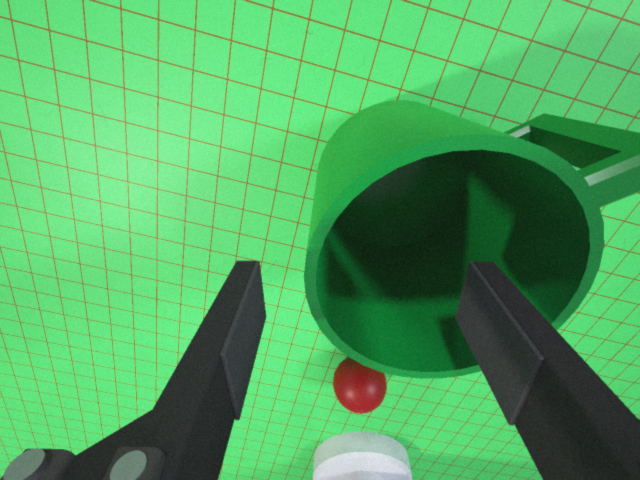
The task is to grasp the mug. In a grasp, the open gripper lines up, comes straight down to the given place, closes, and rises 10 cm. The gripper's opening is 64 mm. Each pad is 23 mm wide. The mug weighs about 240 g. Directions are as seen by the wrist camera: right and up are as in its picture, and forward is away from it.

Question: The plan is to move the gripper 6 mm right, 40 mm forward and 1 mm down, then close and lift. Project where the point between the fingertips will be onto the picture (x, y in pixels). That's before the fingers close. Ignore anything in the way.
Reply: (362, 278)

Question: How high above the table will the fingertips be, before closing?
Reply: 52 mm

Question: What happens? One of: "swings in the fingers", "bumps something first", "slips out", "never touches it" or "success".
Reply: bumps something first

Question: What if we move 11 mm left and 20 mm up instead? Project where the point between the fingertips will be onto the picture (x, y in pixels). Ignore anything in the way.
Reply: (327, 230)

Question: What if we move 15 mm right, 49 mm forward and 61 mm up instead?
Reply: (379, 147)

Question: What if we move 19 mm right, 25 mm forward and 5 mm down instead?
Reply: (400, 293)

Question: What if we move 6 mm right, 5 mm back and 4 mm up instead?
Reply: (381, 278)
